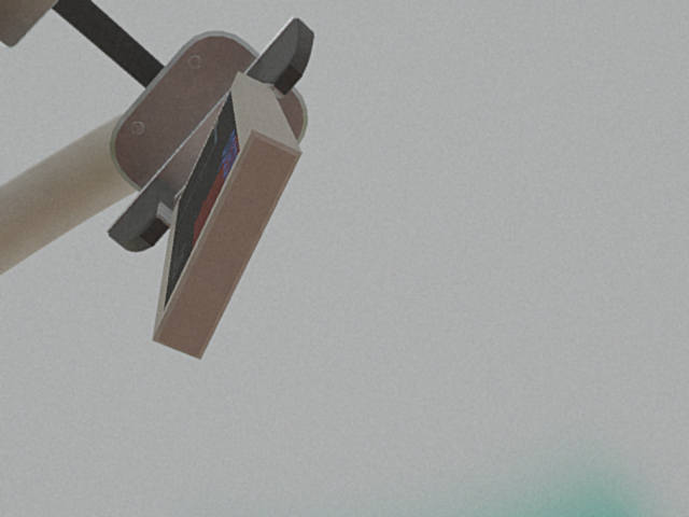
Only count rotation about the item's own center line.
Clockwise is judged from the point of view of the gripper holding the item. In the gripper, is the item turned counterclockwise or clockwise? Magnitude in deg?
16 degrees clockwise
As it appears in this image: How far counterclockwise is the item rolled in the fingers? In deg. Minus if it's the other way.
16
